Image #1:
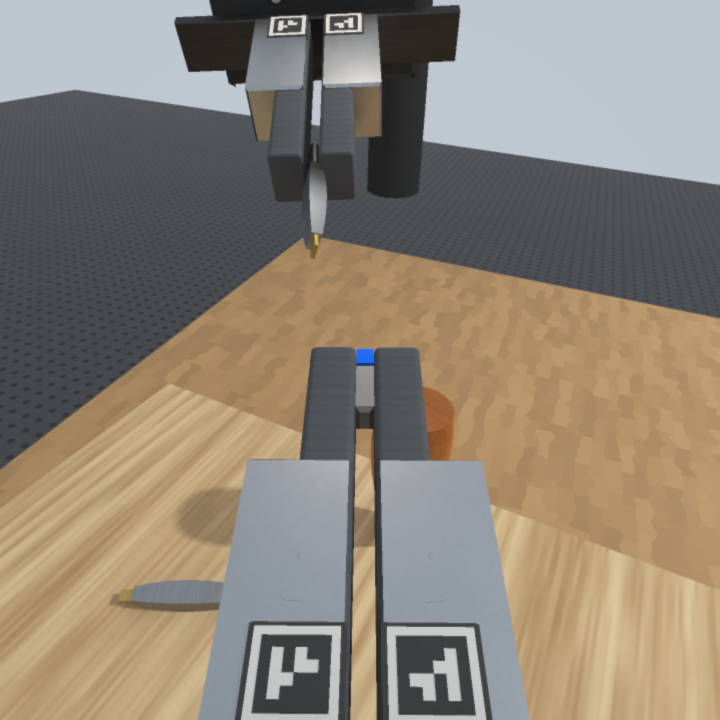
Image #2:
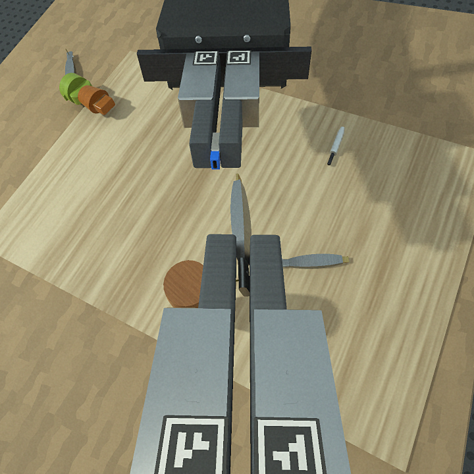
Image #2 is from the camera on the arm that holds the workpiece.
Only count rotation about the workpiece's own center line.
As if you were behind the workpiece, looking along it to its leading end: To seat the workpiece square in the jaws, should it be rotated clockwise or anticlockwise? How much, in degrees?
20 degrees clockwise
